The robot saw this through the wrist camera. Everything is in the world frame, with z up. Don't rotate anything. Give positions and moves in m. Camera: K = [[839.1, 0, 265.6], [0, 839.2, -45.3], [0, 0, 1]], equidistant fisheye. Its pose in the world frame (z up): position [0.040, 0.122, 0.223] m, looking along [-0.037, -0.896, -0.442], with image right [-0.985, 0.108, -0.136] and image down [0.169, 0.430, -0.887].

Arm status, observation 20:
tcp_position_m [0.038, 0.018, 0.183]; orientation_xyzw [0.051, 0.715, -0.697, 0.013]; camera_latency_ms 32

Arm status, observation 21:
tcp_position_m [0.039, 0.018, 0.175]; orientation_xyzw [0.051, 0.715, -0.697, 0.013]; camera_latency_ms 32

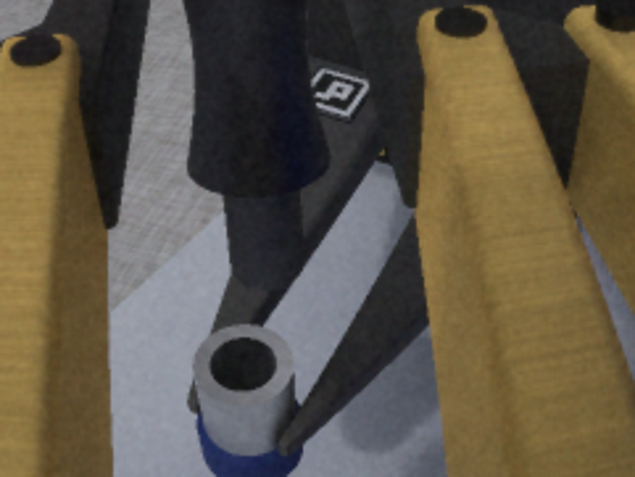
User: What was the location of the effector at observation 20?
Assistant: [0.038, 0.018, 0.183]

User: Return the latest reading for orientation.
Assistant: [0.051, 0.715, -0.697, 0.013]

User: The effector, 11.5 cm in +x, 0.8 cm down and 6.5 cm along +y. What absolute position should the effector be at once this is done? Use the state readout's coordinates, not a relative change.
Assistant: [0.154, 0.083, 0.167]
